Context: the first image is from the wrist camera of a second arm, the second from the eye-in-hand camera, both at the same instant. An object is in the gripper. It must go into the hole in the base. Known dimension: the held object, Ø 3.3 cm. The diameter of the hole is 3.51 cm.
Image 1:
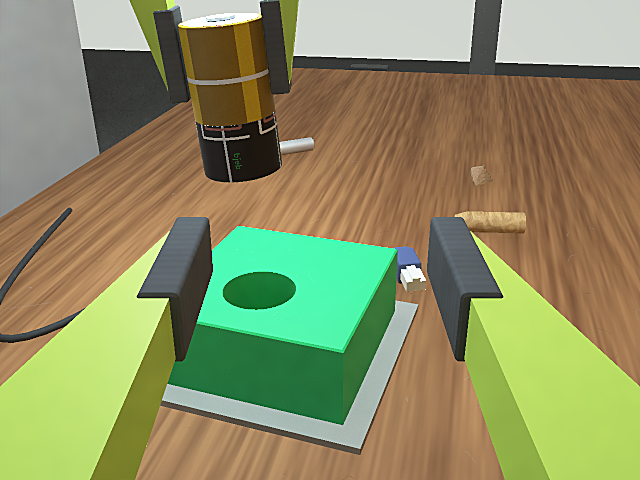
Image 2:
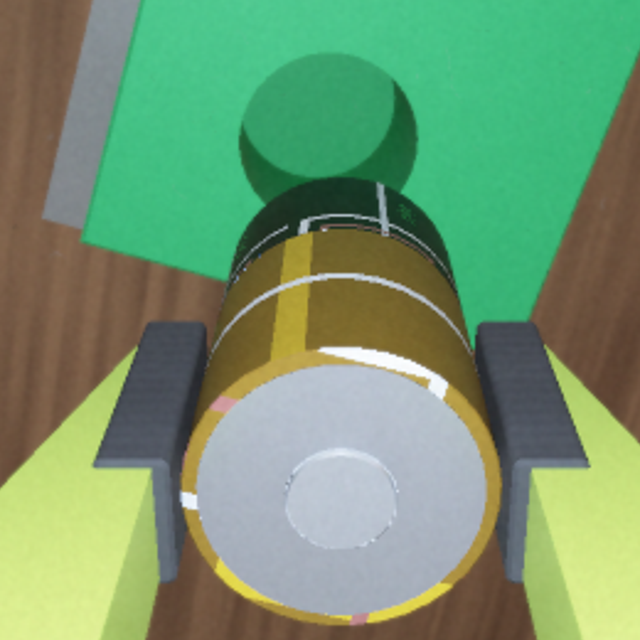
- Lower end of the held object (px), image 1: [243, 168]
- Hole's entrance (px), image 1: [259, 289]
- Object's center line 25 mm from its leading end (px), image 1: [234, 111]
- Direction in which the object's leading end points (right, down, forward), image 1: [0.09, 0.89, 0.44]
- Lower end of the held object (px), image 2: [341, 283]
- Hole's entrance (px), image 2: [328, 143]
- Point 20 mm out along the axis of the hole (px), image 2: [336, 171]
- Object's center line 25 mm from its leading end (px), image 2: [341, 352]
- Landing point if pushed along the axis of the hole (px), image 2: [315, 169]
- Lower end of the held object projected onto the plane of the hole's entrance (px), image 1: [252, 295]
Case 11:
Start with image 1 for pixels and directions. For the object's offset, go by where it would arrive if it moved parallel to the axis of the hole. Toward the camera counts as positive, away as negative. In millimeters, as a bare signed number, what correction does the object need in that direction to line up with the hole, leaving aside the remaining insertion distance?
-5
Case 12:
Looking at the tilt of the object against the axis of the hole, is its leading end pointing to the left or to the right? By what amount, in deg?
5 degrees right
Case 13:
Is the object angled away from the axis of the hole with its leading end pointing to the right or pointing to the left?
Right
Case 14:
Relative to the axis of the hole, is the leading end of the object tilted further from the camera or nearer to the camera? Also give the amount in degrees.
1 degree nearer
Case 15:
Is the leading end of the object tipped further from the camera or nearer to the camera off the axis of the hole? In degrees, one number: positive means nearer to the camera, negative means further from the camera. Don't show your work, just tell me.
1
